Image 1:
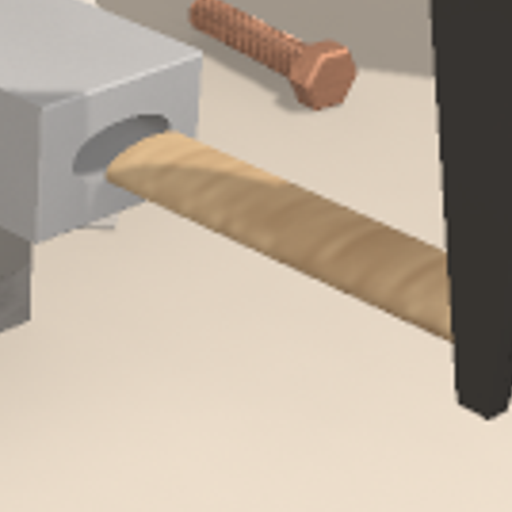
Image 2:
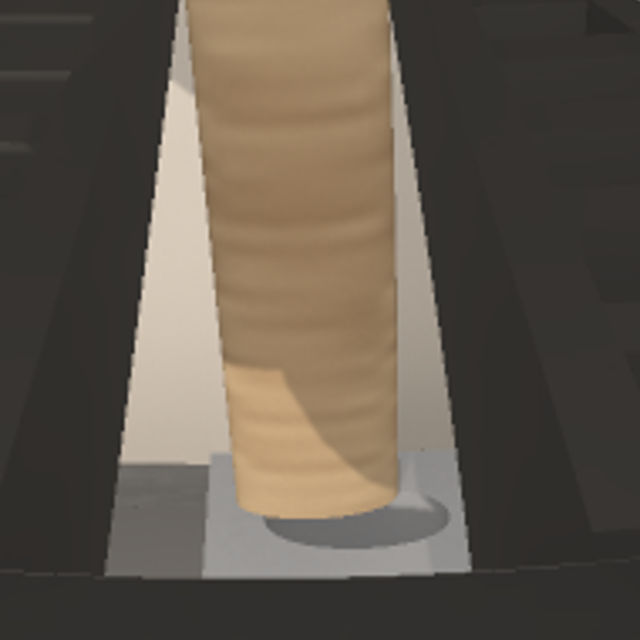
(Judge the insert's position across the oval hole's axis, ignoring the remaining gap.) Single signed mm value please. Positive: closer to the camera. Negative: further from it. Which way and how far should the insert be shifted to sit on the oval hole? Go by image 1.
4.5
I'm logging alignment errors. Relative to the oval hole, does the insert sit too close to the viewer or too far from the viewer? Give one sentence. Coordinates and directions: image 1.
It sits too far from the viewer.
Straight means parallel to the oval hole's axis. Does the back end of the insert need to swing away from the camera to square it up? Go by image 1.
No
